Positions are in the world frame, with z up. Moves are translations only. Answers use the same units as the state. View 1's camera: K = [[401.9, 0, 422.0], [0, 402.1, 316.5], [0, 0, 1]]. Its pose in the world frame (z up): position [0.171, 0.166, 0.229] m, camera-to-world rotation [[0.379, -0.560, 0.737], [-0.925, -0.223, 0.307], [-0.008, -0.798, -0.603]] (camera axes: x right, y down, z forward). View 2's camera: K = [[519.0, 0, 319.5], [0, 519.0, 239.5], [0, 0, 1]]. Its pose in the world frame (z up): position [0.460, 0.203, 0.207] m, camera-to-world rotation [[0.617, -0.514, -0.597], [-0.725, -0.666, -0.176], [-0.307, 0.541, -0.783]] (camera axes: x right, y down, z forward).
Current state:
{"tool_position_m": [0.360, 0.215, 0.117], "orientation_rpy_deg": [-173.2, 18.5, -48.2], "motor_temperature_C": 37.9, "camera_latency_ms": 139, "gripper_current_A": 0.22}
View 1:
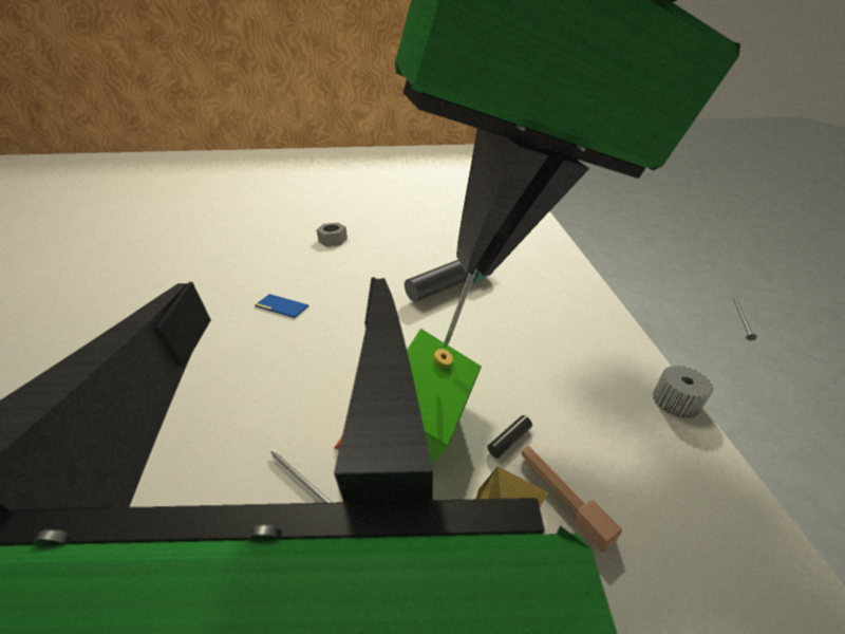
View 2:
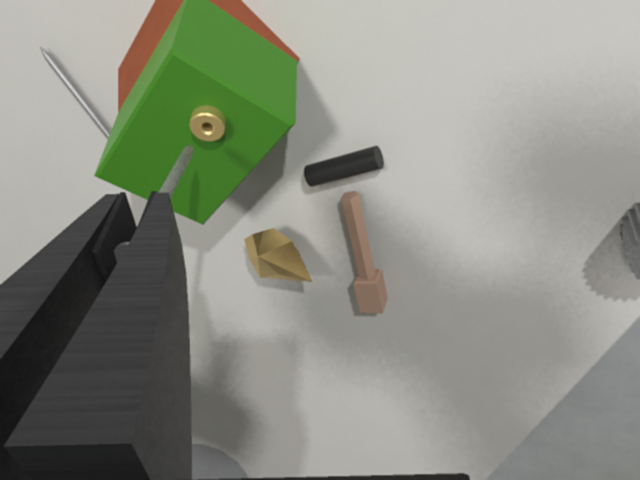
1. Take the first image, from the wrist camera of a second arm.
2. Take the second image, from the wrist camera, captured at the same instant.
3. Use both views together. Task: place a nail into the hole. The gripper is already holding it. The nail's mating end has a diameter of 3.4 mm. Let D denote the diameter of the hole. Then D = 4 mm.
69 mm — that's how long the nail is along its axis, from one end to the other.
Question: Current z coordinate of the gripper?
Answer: 0.117

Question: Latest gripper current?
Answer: 0.22 A
